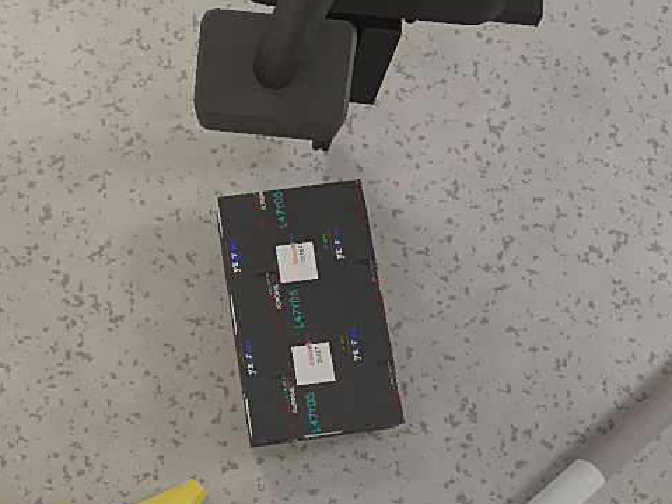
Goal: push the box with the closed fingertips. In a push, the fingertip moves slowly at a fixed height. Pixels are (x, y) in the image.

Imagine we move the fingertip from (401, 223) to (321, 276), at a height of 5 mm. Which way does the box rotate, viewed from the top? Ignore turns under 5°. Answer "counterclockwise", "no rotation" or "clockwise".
counterclockwise
